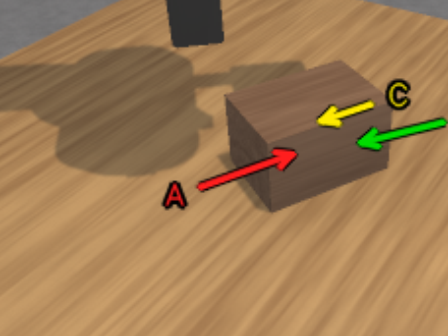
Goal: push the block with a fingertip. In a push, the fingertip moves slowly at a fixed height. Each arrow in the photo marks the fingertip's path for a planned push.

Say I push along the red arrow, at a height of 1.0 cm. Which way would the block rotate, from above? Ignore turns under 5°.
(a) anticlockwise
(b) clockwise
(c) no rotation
c
